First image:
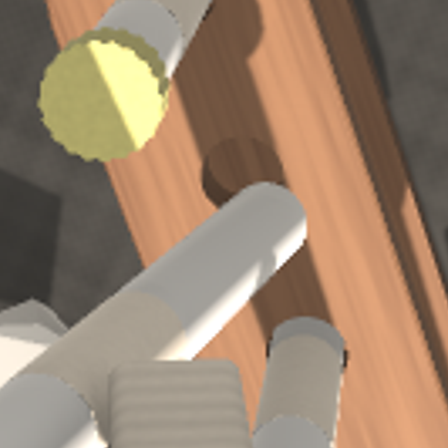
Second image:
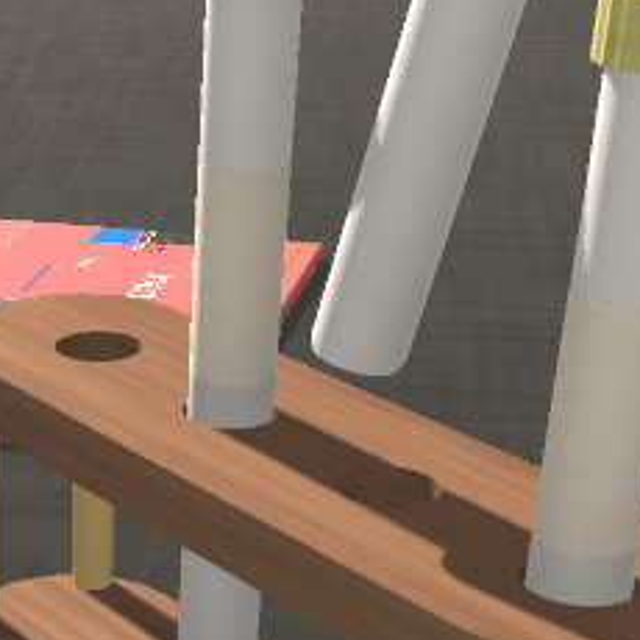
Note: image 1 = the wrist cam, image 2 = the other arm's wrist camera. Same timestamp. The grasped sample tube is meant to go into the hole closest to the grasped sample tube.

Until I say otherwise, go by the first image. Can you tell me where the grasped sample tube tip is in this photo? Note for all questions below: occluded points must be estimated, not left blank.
[270, 219]
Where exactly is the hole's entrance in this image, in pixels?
[242, 176]
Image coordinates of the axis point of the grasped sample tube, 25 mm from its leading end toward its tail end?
[198, 285]
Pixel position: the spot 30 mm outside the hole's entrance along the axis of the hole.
[212, 272]
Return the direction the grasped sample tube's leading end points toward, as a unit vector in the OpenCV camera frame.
[0.39, -0.23, 0.89]
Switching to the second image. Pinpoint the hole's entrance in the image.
[387, 486]
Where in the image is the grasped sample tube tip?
[355, 357]
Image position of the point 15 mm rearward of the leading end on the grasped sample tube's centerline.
[407, 191]
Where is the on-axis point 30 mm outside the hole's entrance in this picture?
[423, 157]
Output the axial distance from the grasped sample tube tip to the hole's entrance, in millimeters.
12.8 mm
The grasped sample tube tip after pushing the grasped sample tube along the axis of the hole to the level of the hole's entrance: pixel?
[343, 489]
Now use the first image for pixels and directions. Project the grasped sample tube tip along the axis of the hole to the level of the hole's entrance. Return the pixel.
[279, 181]
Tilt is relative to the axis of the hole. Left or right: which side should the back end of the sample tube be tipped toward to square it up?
Right
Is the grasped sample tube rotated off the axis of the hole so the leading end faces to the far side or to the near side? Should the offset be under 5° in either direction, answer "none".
none
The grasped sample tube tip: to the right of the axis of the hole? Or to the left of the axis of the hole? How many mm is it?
right, 4.2 mm
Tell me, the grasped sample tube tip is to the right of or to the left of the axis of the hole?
right
